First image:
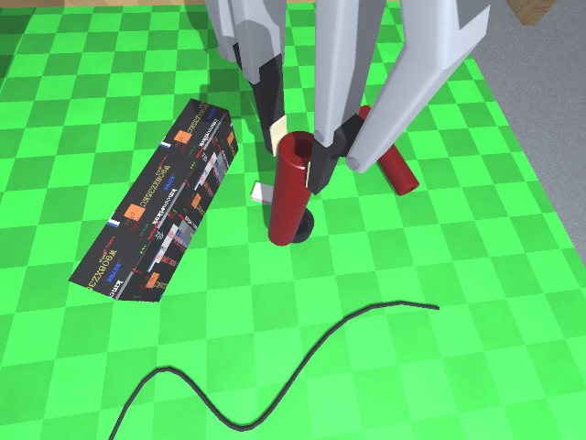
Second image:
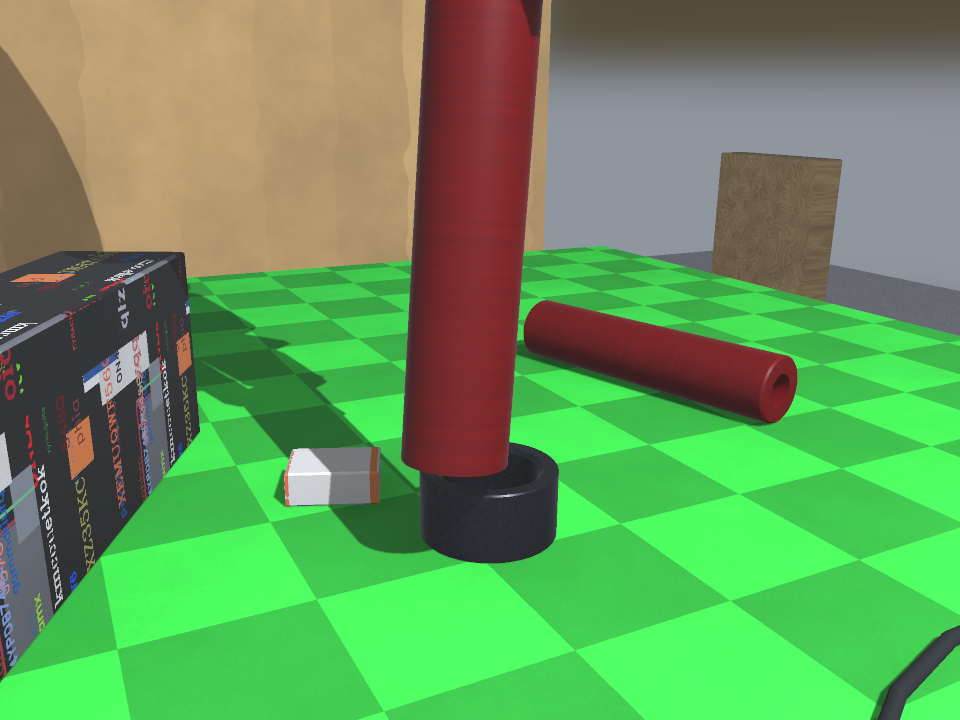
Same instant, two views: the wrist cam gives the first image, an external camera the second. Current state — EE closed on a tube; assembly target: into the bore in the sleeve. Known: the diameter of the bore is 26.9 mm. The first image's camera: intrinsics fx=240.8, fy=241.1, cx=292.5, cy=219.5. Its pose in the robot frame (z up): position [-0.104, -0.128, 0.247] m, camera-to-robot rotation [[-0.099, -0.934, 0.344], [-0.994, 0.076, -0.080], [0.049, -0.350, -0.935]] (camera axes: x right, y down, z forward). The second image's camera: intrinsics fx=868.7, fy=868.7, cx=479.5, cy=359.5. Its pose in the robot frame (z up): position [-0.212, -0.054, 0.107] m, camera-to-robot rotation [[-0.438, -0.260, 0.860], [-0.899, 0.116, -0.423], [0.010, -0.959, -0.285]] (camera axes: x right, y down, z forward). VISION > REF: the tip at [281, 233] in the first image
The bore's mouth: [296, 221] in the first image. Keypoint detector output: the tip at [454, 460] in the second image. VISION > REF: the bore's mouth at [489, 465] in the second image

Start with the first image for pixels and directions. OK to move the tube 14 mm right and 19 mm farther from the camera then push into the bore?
Not yet. Swing the tube's top 4.9° left and 5.3° closer to the camera, pivoting on its tip. Then make that move, and slide it straight in.
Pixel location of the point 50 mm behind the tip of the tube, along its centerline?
[287, 209]
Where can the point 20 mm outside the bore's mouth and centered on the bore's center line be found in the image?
[297, 213]
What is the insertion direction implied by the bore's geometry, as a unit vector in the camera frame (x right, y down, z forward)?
[-0.05, 0.35, 0.94]
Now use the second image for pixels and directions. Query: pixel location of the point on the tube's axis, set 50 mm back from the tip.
[467, 252]
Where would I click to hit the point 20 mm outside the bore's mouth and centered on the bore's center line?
[490, 395]
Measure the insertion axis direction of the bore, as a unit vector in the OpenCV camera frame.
[-0.01, 0.96, 0.28]
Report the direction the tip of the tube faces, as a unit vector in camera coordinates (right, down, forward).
[-0.07, 0.98, 0.18]
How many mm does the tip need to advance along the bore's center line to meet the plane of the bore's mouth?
11 mm
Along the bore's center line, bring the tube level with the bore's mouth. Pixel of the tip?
[454, 501]
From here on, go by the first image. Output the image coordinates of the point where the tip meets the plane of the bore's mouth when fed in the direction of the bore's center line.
[281, 236]
